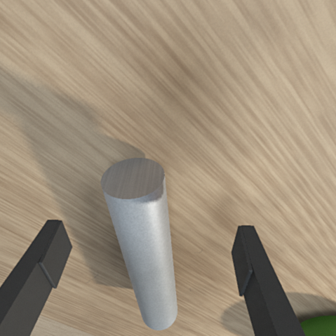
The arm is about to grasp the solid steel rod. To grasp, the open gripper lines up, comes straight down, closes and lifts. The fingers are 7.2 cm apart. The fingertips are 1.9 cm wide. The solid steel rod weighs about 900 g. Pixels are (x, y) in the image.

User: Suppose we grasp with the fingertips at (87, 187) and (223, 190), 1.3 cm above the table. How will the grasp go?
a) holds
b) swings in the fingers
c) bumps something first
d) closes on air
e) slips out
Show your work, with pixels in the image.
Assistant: Way in: clear.
The fingers overlap it by 1.9 cm from their tips.
Width at the pads: 3.1 cm
Once gripped, the pads press on it head-on.
Weight: about 900 g
Center of mass: (149, 261), 6.4 cm horizontally from the middle of where it's gripped
That's more twist than the pads can resist.
Answer: b
